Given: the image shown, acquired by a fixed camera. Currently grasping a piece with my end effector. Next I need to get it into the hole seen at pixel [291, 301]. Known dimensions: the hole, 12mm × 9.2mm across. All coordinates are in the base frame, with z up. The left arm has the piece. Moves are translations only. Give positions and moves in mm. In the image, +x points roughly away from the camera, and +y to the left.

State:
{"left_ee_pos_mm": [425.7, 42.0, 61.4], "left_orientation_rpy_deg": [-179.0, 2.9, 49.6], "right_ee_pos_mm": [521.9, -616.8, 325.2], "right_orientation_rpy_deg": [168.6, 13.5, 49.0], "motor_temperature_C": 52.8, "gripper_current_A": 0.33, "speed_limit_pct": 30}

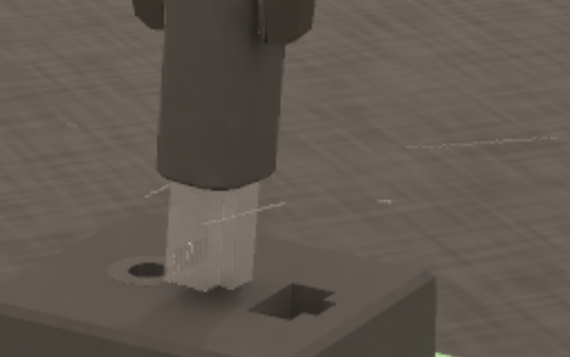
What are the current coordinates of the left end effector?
[425.7, 42.0, 61.4]
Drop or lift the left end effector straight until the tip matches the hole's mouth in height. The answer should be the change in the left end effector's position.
[0.0, 0.0, -2.1]
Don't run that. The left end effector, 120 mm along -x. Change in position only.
[-120.0, 0.0, 0.0]
